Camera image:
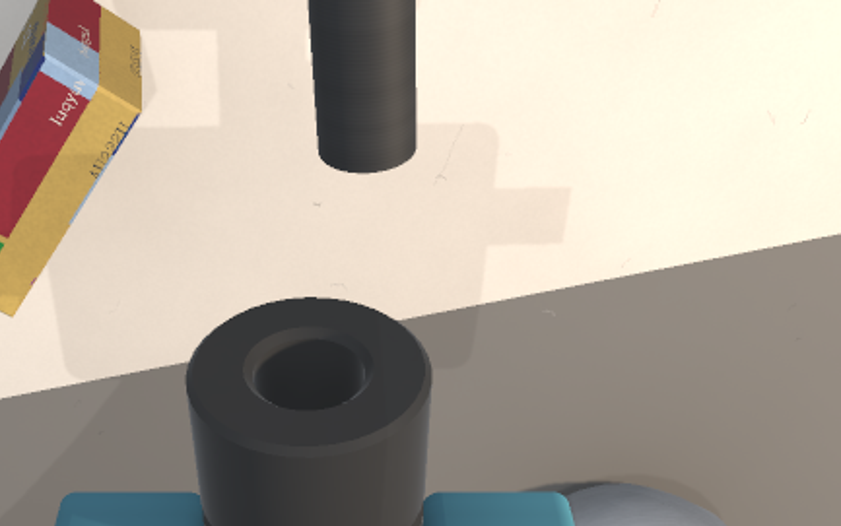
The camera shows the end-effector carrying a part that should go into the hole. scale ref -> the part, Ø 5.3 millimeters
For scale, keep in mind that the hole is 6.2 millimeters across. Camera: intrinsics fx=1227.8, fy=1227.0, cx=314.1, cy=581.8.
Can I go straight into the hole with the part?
No. Tilt the part's back end 3° right, pivoting on its leading end. Move the part 3 mm left and 9 mm closer to the camera. Then slide it straight in.

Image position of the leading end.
(367, 148)

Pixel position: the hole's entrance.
(308, 367)

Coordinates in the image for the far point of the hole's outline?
(309, 332)

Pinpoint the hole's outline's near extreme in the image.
(307, 404)

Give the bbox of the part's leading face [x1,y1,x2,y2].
[318, 124, 416, 173]

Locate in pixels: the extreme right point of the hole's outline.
(365, 366)

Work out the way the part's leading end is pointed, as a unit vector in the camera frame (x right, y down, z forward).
[0.07, 0.68, 0.73]

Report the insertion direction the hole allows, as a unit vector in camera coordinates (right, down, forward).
[0.02, 0.66, 0.75]

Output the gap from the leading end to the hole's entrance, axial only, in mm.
8

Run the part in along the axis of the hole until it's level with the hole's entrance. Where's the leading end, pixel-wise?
(365, 272)
